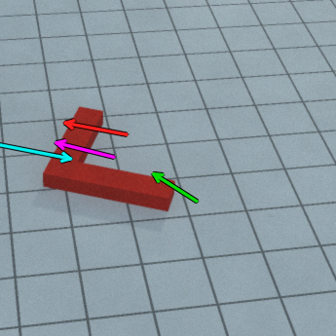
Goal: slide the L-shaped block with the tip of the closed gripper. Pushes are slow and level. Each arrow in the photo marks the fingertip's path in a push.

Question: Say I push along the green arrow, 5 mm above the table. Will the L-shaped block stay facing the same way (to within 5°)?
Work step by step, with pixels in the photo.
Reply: The push goes from [196, 201] to [153, 174].
In the photo, it goes mostly left.
The center of mass is at [95, 164].
The push's line passes above the center of mass.
Pushing left, above the center of mass, turns it counterclockwise.
Answer: No.
